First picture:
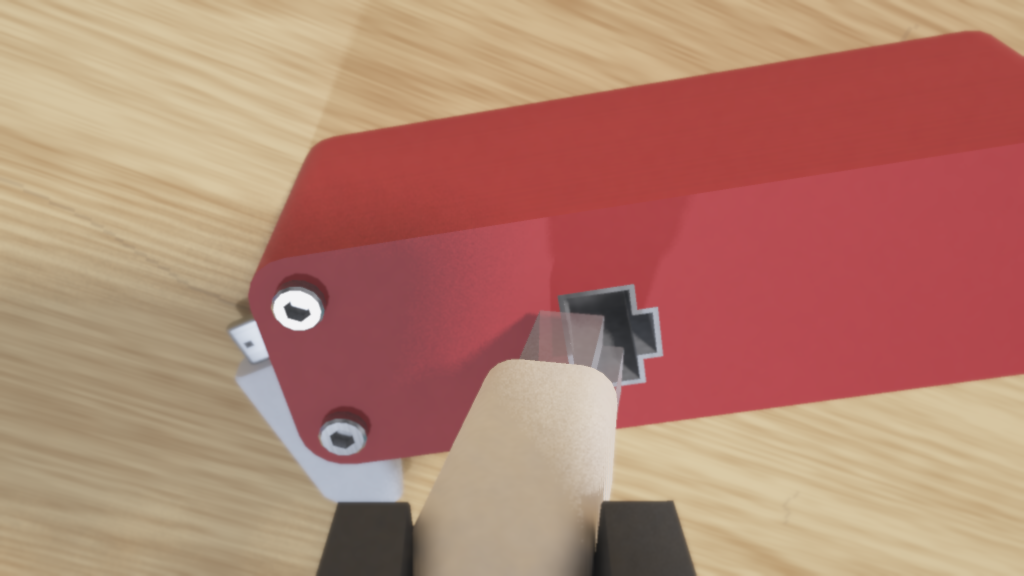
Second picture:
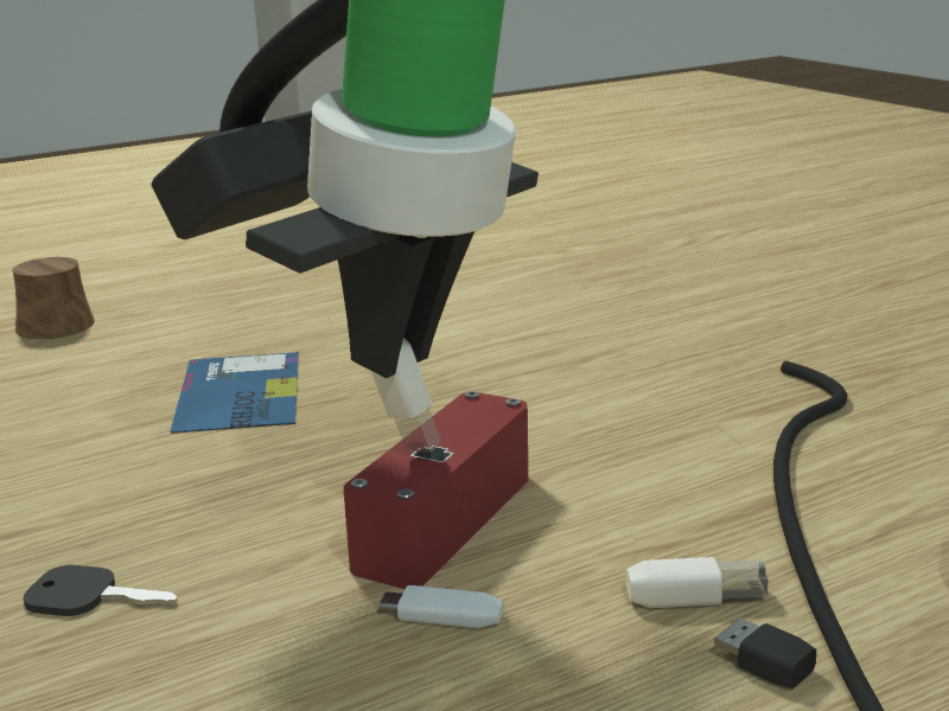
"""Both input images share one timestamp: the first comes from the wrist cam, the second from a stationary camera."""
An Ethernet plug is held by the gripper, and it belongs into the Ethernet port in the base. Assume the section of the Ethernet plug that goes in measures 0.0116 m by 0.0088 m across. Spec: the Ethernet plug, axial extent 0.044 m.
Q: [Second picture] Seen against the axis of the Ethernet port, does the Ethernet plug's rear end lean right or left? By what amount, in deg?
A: Left, 16°
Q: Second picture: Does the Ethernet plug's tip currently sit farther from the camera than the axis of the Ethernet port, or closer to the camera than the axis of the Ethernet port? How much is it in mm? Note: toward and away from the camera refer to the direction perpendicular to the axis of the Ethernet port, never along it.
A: Closer, 2.8 mm
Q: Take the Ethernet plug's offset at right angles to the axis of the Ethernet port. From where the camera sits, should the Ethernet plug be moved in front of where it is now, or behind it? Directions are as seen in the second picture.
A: behind
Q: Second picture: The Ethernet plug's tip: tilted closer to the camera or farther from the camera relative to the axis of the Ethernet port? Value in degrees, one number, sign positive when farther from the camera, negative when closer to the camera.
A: 1
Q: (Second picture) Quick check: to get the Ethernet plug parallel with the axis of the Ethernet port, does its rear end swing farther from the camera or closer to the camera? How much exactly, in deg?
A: Farther, 1°
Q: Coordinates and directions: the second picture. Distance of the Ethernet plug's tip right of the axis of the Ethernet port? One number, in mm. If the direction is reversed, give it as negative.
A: -2.7
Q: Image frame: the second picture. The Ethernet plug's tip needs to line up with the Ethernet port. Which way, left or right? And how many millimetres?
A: Right, 2.7 mm
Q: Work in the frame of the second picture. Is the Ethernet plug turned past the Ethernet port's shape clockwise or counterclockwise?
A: clockwise
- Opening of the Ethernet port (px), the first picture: (602, 339)
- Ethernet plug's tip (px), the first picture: (569, 363)
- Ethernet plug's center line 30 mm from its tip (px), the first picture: (519, 529)
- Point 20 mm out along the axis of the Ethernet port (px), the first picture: (623, 466)
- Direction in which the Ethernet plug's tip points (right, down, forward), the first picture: [0.19, -0.34, 0.92]
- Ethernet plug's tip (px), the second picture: (424, 446)
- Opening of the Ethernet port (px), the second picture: (432, 454)
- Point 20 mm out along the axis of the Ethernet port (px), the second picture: (429, 402)
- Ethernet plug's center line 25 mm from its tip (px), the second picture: (400, 385)
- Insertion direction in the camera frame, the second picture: [0.03, 0.93, 0.37]
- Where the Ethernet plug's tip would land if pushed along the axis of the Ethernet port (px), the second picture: (424, 458)
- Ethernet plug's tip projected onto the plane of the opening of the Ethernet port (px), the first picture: (567, 338)
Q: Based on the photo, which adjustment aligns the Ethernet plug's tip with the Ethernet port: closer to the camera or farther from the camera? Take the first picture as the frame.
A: Farther
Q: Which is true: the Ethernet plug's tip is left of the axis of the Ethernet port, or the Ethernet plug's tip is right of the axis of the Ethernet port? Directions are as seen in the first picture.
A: Left
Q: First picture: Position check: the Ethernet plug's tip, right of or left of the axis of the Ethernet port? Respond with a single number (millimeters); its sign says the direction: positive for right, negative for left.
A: -3.8
